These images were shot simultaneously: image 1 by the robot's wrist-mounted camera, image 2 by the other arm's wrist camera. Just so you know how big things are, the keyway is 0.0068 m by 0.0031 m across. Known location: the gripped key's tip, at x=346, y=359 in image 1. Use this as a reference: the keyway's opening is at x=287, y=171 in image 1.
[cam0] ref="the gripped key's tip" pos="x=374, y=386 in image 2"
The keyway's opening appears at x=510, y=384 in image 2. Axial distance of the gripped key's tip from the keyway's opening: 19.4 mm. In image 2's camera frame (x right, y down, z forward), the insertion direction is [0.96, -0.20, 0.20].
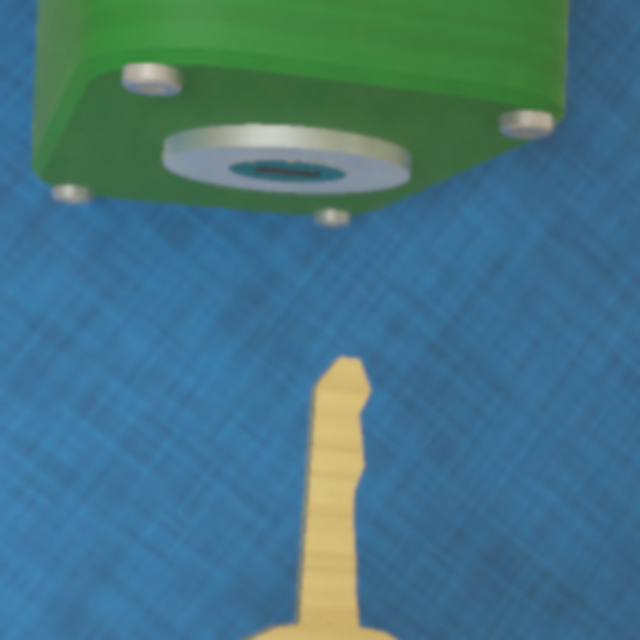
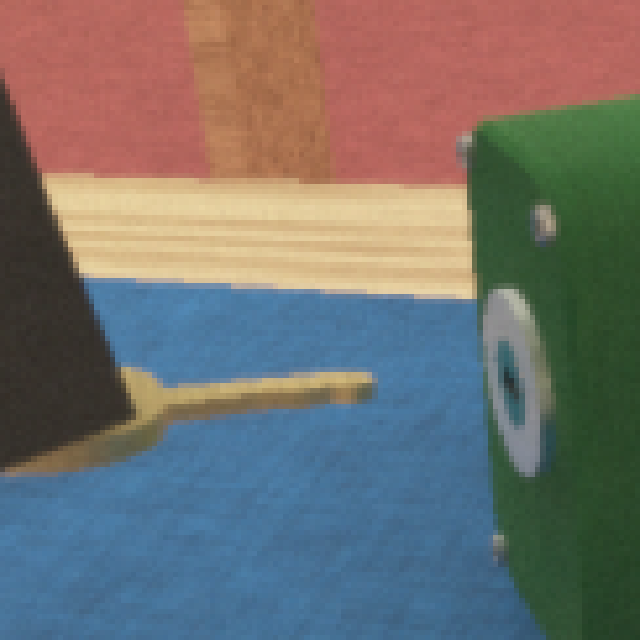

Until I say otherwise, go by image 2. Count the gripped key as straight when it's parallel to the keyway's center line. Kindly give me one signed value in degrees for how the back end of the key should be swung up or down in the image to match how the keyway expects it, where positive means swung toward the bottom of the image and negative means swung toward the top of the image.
+5°
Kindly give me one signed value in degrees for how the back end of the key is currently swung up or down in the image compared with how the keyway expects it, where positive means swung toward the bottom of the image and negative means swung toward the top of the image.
-5°
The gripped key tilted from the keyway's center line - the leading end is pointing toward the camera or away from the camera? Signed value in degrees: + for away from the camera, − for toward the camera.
-1
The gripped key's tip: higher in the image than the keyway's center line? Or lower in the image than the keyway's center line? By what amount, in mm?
Higher, 3.0 mm
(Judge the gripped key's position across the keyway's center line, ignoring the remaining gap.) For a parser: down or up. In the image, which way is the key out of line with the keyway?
up
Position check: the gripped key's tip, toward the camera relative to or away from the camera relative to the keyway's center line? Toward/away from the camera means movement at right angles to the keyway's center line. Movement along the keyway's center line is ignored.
Toward
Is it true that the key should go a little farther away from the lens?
Yes
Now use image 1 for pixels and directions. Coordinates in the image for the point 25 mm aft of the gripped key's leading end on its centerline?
x=328, y=611
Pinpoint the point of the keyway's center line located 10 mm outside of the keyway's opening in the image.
x=283, y=268
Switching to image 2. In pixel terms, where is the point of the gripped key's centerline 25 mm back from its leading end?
x=175, y=405
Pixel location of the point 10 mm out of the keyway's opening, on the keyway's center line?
x=438, y=398
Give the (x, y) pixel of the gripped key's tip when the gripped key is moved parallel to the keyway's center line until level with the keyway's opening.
x=520, y=358
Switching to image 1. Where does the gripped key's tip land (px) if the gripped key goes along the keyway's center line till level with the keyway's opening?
x=354, y=167
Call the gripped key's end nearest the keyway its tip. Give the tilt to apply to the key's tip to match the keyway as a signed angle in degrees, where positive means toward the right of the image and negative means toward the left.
-2°
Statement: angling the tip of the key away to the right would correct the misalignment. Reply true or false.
false
